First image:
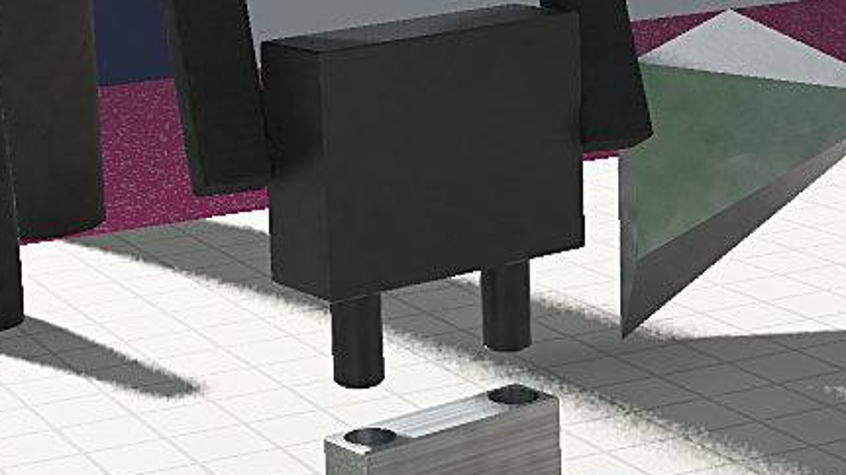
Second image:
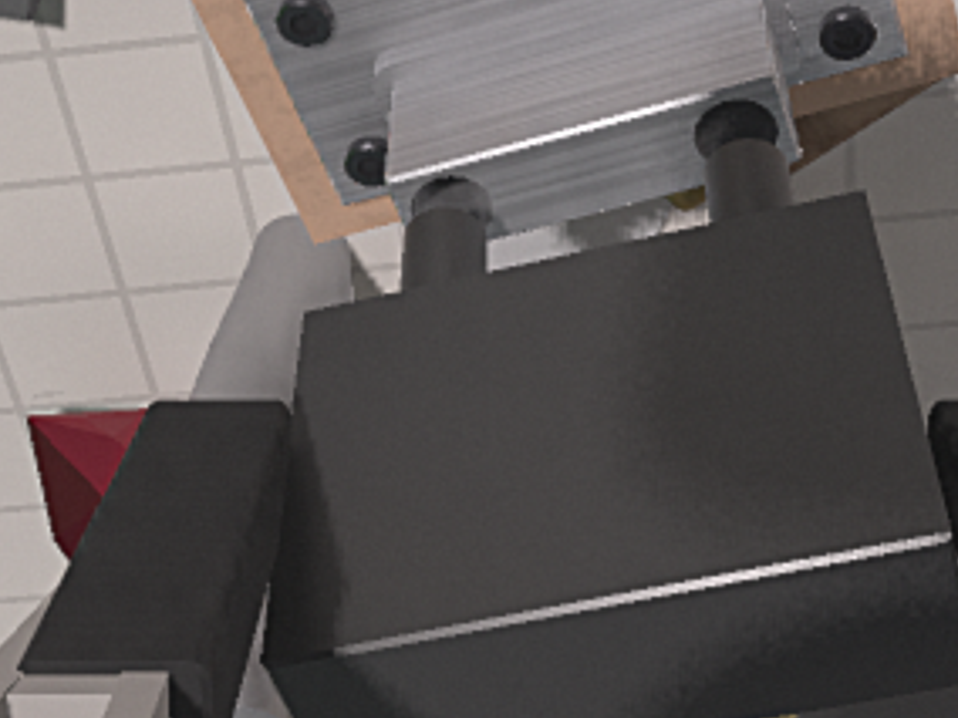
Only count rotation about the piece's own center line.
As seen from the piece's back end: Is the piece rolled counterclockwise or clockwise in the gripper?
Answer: Counterclockwise

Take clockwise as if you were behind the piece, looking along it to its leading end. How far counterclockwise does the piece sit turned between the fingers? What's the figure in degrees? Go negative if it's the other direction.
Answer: 16

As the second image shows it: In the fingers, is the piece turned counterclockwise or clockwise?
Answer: Counterclockwise

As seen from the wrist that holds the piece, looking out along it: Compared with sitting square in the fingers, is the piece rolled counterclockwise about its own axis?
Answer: Yes
